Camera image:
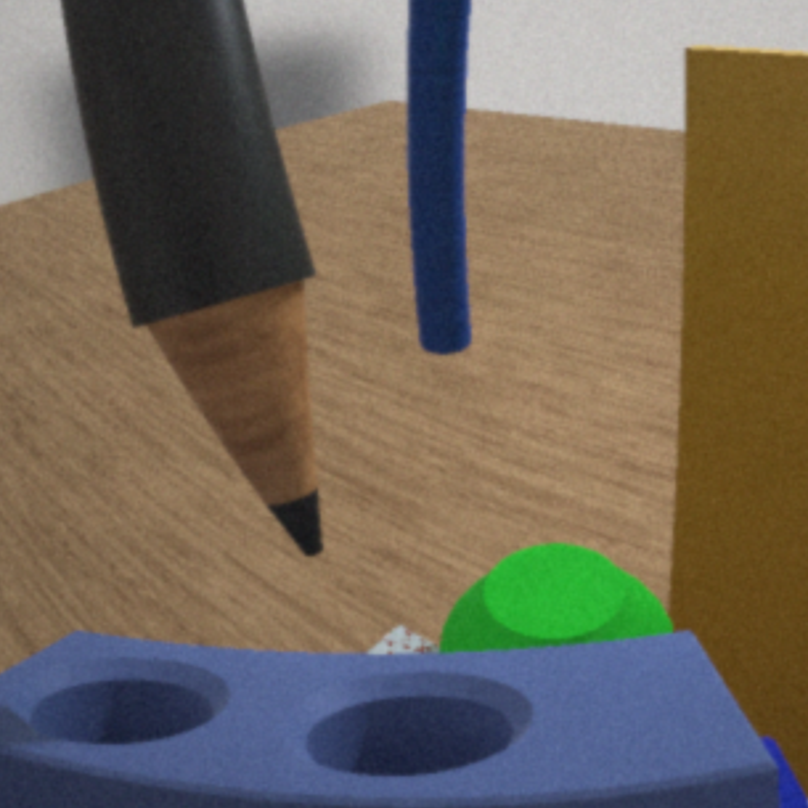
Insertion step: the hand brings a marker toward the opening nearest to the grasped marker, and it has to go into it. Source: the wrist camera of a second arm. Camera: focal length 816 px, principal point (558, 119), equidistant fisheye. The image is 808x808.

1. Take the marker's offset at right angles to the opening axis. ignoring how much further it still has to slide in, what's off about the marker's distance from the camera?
it's too far
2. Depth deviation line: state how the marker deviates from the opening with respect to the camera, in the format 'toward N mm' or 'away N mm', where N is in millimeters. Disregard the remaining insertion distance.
away 5.8 mm
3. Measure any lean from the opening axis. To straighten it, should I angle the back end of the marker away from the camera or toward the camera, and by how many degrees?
Away from the camera, 5 degrees
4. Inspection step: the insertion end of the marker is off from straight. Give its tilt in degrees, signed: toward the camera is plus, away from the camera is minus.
-5°
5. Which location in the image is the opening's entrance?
(406, 717)
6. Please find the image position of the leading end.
(314, 552)
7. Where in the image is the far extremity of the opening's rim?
(397, 680)
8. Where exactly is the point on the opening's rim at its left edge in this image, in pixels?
(302, 725)
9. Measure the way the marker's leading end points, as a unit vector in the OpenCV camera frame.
[0.30, 0.95, -0.10]
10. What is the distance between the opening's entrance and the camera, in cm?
8.1 cm
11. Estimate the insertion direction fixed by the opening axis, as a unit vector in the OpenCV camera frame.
[0.08, 0.96, -0.26]
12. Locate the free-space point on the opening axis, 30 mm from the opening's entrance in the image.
(372, 407)
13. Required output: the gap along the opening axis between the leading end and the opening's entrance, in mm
15.6
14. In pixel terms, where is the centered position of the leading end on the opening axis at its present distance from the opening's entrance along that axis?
(387, 564)
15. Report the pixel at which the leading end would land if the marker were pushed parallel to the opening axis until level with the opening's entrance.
(333, 699)
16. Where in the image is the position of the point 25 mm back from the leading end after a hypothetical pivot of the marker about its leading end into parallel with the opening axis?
(295, 293)
